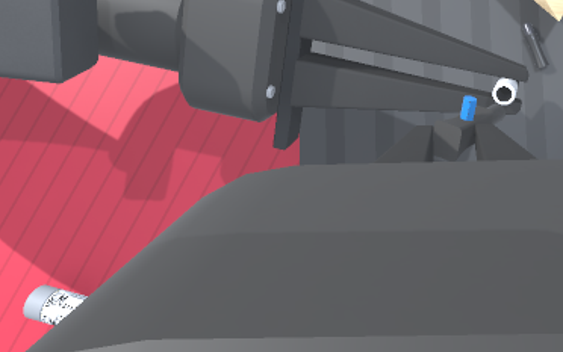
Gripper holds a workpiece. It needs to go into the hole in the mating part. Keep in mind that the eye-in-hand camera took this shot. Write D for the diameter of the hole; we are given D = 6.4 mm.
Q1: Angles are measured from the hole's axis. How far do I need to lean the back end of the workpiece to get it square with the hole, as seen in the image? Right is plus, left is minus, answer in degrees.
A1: 18.7°
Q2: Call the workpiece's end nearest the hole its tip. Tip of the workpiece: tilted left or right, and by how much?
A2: Right by 18.7°
